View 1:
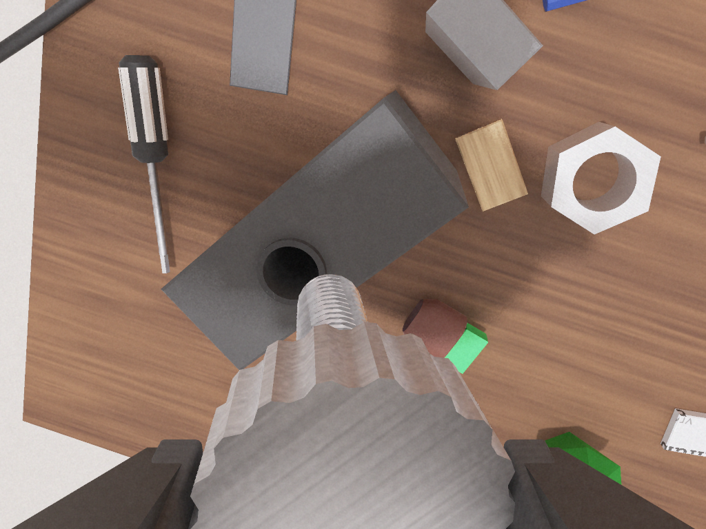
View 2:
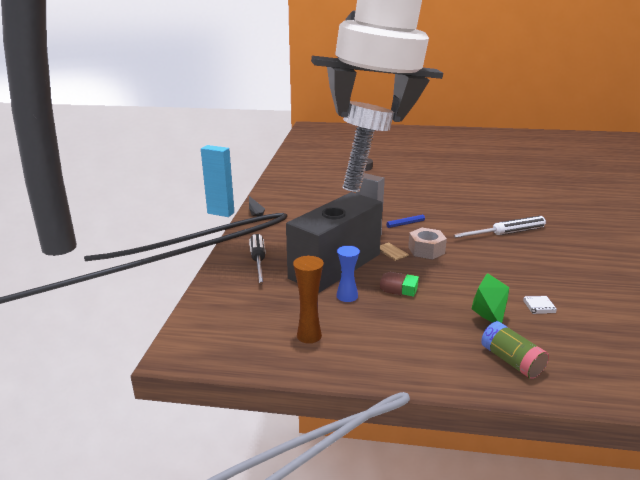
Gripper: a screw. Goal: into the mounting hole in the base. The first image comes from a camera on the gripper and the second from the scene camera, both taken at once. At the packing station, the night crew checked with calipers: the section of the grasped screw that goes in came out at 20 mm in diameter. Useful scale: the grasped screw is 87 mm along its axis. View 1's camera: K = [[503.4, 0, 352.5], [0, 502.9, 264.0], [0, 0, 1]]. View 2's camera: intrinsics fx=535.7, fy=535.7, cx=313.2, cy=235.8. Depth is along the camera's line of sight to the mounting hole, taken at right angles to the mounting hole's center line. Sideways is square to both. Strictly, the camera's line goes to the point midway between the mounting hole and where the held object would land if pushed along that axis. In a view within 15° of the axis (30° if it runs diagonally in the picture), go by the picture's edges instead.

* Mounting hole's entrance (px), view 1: [290, 273]
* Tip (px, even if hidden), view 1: [329, 302]
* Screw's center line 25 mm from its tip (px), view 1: [334, 337]
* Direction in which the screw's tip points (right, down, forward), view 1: [-0.09, -0.30, 0.95]
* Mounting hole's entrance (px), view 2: [333, 212]
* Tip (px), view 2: [351, 189]
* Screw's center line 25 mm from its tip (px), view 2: [356, 166]
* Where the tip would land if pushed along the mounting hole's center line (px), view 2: [350, 210]
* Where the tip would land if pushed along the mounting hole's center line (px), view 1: [341, 273]
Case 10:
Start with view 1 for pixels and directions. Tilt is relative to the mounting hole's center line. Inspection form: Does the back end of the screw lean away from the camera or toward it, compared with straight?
The back end leans 9.2° toward the camera.
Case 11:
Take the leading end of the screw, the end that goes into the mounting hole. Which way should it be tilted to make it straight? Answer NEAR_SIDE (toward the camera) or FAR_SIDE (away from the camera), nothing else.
NEAR_SIDE
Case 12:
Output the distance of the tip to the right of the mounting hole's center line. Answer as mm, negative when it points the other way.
16
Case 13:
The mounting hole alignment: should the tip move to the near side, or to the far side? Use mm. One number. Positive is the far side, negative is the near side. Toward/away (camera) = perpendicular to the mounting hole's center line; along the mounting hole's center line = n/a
10
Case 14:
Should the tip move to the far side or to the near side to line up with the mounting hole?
Far side
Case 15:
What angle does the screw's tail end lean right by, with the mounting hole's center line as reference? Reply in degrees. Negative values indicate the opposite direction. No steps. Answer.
9.5
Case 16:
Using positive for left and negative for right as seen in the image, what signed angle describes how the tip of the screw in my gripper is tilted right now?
9.5°
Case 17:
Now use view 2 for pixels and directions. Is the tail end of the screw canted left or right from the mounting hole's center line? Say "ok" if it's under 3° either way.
Right
